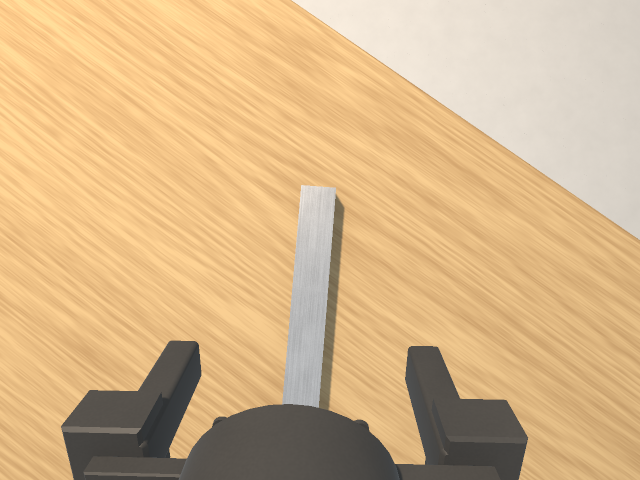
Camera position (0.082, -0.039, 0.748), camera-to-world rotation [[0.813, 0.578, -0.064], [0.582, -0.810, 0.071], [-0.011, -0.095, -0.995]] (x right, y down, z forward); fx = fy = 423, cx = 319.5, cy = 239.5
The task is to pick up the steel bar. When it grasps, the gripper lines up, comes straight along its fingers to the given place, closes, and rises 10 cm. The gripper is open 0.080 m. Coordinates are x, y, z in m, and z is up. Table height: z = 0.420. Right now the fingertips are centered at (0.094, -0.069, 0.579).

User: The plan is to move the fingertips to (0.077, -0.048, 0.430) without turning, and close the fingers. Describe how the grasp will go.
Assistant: It's held firmly, and lifts cleanly.

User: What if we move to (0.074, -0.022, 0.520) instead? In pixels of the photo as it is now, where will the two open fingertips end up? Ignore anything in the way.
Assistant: (256, 245) and (404, 248)

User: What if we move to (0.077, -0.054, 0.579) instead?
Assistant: (189, 301) and (392, 305)

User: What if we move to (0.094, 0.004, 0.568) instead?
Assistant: (311, 211) and (498, 215)

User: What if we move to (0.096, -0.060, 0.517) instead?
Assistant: (248, 327) and (396, 330)

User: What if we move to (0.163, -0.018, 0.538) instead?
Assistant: (402, 339) and (567, 343)

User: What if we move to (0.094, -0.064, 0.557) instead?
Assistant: (222, 339) and (402, 343)

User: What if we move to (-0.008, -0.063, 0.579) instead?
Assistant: (11, 197) and (206, 201)

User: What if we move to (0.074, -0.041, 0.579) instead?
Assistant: (204, 271) and (405, 275)
